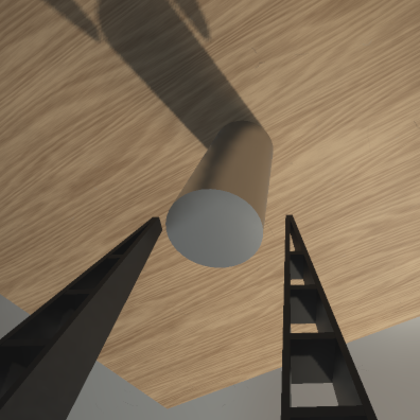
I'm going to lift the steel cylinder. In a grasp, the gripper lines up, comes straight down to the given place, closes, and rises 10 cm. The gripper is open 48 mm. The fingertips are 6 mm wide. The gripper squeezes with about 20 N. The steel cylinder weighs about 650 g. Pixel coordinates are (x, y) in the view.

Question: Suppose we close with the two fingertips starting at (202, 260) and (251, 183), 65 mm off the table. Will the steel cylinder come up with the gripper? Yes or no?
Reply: No
